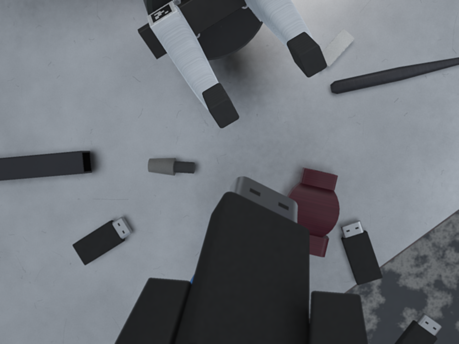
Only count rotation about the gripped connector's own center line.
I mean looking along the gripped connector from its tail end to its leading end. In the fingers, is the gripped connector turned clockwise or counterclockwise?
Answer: Clockwise
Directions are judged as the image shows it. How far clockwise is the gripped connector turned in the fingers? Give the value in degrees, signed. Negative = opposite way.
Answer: +31
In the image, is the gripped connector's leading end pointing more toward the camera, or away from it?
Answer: Away
